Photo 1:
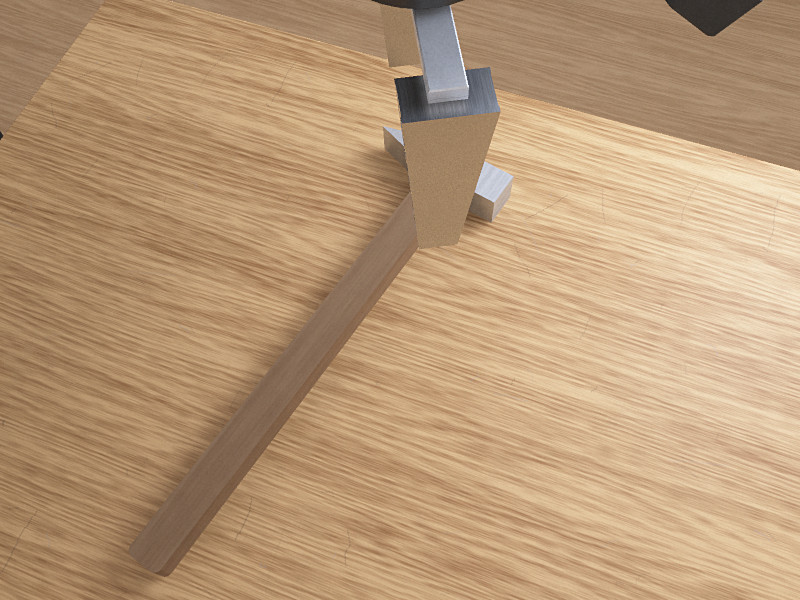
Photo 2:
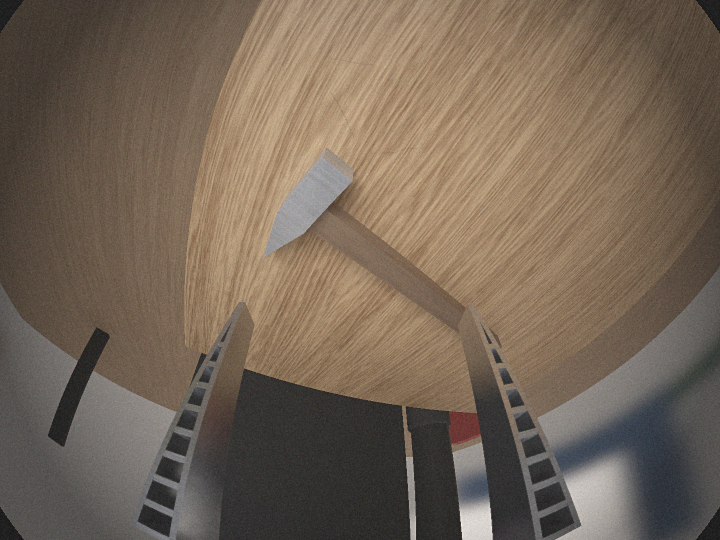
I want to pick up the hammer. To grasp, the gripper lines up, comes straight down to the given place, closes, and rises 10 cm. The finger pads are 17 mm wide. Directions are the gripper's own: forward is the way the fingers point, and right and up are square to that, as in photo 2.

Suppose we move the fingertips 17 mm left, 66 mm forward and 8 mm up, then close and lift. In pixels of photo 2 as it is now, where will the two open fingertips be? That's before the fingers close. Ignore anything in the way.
(253, 228) and (412, 227)

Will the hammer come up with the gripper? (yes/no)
yes
